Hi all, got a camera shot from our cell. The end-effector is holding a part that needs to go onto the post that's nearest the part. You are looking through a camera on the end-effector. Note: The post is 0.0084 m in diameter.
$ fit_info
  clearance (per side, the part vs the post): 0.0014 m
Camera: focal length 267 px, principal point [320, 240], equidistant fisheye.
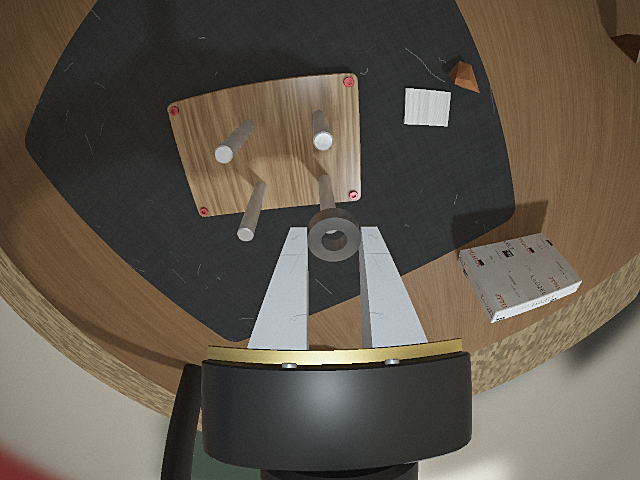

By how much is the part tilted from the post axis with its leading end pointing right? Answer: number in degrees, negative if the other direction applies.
+1
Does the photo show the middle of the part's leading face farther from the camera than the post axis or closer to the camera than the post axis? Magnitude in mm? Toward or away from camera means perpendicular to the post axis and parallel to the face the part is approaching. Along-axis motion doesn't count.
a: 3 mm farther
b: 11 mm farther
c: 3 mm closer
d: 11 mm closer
c
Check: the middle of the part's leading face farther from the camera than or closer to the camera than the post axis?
Closer
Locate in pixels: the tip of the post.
[330, 227]
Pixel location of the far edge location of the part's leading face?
[335, 249]
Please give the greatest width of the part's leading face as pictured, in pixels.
51 px
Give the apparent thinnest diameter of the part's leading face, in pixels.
42 px
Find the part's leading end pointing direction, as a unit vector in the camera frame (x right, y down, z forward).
[-0.01, -0.58, 0.82]
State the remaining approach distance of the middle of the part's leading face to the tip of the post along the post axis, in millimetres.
7 mm
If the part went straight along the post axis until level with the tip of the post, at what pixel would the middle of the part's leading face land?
[332, 221]
